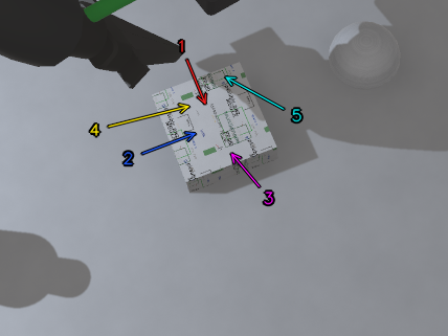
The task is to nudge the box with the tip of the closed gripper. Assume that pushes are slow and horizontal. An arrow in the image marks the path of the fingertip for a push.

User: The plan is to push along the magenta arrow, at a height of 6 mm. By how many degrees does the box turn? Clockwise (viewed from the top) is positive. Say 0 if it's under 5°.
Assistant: 0
